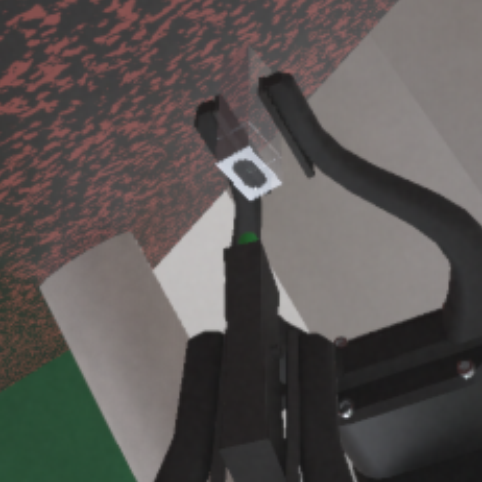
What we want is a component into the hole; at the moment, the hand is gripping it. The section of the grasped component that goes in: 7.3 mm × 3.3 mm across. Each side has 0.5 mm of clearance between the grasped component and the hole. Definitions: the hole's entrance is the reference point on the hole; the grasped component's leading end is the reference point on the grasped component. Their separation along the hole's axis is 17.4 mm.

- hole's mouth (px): (249, 174)
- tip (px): (251, 246)
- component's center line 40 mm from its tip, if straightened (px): (251, 469)
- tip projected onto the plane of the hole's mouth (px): (251, 179)
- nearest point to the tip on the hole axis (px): (249, 240)
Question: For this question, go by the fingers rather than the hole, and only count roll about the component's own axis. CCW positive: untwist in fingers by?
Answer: -15°
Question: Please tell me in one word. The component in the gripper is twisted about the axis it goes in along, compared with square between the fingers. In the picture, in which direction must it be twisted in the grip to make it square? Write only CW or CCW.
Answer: CW
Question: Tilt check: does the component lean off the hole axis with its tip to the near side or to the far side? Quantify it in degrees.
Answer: far side, 2°
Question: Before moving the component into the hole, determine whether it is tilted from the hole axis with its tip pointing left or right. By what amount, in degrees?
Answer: left, 1°
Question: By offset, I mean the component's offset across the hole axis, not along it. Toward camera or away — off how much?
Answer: 1.5 mm away from the camera.
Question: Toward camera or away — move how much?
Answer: 1.5 mm toward the camera.
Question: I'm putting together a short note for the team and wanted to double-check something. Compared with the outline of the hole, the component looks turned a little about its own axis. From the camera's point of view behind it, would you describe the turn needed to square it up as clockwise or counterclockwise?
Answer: Counterclockwise
